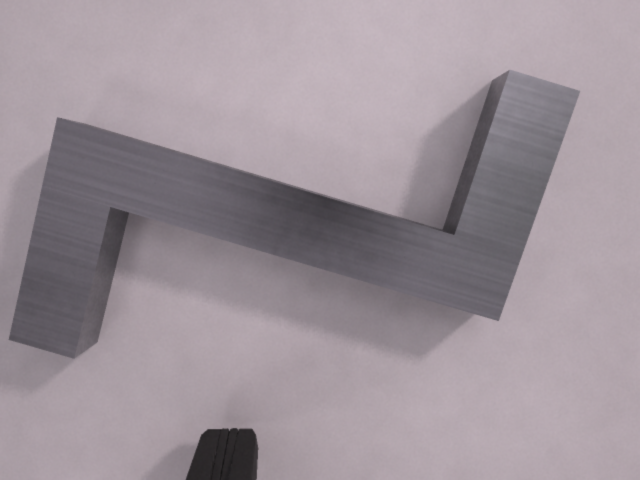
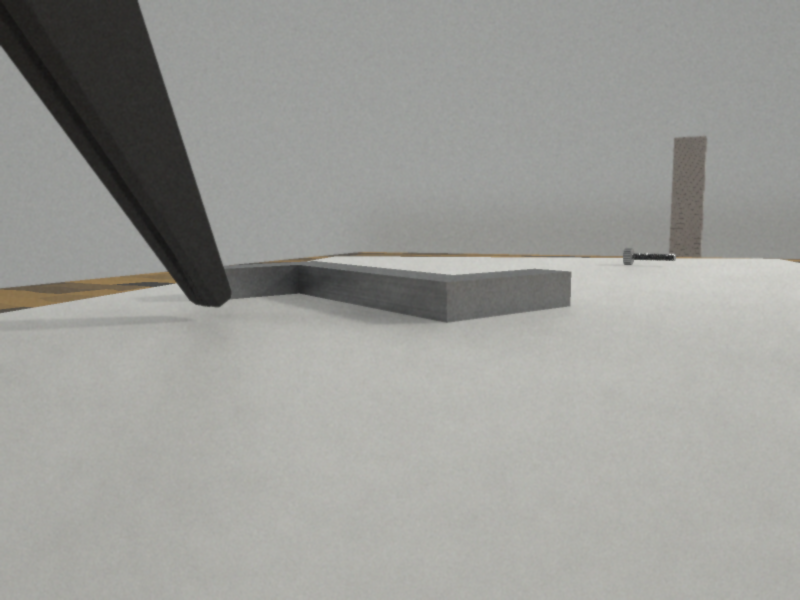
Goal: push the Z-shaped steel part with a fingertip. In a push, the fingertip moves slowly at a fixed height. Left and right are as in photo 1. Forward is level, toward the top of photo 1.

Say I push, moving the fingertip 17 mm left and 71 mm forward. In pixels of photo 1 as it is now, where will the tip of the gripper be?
(143, 120)

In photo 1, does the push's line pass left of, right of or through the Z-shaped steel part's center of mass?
Left of it

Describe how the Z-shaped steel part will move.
It slides, and turns clockwise by about 20° (seen from above).
